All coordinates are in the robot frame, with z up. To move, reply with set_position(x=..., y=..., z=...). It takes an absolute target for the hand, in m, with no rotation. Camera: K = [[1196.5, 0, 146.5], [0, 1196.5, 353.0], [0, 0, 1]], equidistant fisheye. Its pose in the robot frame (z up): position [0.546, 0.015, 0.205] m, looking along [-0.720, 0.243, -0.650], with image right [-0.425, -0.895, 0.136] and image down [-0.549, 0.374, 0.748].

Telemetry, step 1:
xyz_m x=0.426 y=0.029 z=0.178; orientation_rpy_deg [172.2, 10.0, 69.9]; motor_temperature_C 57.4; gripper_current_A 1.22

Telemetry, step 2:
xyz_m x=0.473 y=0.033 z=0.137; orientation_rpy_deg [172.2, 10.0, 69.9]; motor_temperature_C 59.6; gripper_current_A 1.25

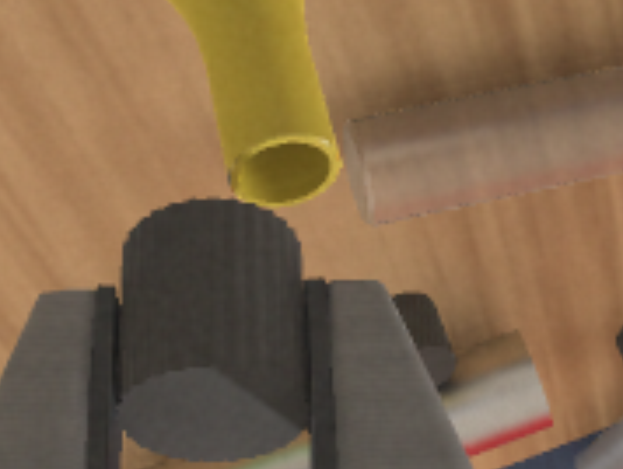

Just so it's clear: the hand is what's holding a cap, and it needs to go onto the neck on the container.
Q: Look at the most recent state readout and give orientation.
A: [172.2, 10.0, 69.9]

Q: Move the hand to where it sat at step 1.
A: set_position(x=0.426, y=0.029, z=0.178)

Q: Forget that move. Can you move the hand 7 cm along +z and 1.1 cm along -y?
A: set_position(x=0.473, y=0.022, z=0.207)
